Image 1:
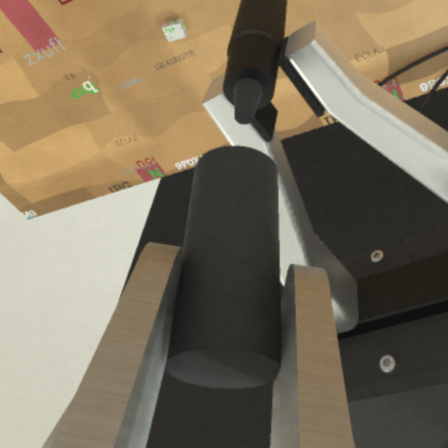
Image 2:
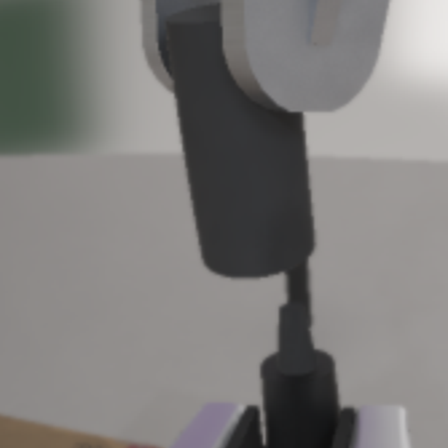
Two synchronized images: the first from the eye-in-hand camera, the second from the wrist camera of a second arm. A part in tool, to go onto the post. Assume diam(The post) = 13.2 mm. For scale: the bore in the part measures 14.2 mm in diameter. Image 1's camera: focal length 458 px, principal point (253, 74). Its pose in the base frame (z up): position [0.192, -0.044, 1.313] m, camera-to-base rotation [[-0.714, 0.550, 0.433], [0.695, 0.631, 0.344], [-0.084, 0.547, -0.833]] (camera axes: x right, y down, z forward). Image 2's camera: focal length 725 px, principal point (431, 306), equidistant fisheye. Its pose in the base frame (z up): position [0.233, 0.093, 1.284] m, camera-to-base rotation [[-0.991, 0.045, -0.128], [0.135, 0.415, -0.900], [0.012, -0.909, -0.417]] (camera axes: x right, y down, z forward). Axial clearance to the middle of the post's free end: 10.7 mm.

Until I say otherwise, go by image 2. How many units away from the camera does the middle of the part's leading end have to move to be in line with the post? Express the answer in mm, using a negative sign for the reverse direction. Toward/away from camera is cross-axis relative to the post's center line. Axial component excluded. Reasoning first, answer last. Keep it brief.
Image 2: leading end at (258, 251), post at (292, 307)
Image 1: leading end at (236, 171), post at (243, 117)
Let g be the gap along the axis, d the offset away from image 2's camera, and s the offset to the right in image 2
s ≈ -4.1 mm
In image 2 it looks 8.4 mm out along the axis: 0.91 g + 0.41 d + 0.01 s = 8.4
In image 1 it looks 0.5 mm across the axis (right is positive): -0.85 d + 0.52 s = 0.5
Solving: g = 10.7 mm, d = -3.1 mm
Answer: +3.1
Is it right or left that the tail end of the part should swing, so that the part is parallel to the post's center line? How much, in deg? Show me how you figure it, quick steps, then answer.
Leading end at (258, 251)
20 mm back along its center line: (241, 116)
If it were straight, that would be at (248, 111)
The difference has a component of 6.8 px left
At about 7.53 px/mm, that's 6.8 / 7.53 = 0.9 mm
Its tail end leans asin(0.9 / 20) = 3° that way, so its leading end points right
Answer: Right, 3 degrees
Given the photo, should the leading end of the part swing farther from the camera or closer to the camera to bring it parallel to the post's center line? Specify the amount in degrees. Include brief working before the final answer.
If it were straight, the part would be seen about 71° from end-on
It's seen about 63° from end-on
Its tail end leans 71 - 63 = 8° closer to the camera, so its leading end points farther from the camera
Answer: Closer, 8 degrees
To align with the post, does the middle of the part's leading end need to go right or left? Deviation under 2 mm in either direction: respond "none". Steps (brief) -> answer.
Leading end at (258, 251), post at (292, 307)
Gap along the axis ≈ 10.7 mm
Pushed straight on, it lands at (265, 318)
Its miss has a component of 27.3 px left
Scale that way ≈ 6.64 px/mm
Offset = 27.3 / 6.64 = 4.1 mm
Answer: Right
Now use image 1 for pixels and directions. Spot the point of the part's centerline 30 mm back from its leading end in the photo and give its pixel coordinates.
(226, 336)
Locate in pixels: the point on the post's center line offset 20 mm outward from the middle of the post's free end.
(230, 189)
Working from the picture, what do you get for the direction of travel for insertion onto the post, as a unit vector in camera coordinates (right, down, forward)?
[0.10, -0.55, 0.83]
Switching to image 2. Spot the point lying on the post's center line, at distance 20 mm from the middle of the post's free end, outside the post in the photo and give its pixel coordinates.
(282, 179)
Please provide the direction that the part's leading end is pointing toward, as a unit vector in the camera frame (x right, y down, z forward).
[0.01, 0.84, 0.54]
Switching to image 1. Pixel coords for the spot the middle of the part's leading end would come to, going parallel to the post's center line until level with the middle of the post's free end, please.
(242, 136)
